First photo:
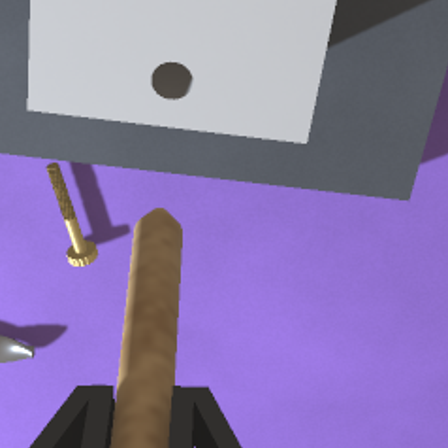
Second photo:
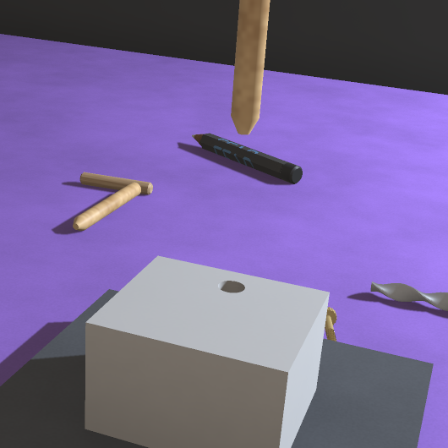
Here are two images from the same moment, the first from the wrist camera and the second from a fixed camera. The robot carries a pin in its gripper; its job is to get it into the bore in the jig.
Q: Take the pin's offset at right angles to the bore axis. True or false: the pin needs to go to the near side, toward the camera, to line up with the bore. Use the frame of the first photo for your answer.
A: False
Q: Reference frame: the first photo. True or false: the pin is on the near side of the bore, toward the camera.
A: True
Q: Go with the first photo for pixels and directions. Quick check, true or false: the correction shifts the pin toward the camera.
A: False
